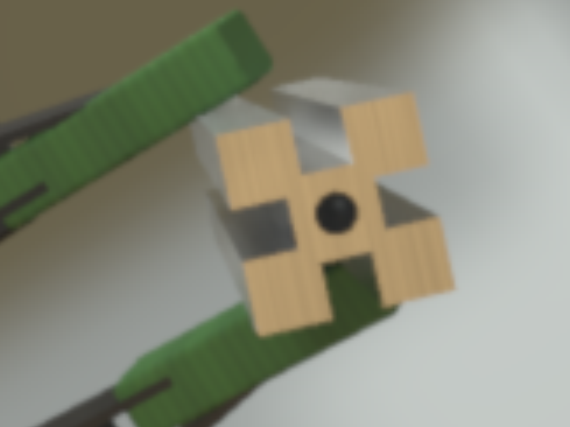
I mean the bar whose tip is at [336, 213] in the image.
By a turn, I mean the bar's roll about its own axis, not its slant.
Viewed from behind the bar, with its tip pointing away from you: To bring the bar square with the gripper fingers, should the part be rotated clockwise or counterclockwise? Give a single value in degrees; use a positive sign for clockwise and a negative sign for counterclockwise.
20
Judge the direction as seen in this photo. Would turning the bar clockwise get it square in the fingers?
no
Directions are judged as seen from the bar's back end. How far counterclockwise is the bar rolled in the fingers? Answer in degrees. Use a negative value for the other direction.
20
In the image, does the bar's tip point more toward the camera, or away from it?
toward
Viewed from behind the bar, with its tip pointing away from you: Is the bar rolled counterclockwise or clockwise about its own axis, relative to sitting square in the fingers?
counterclockwise
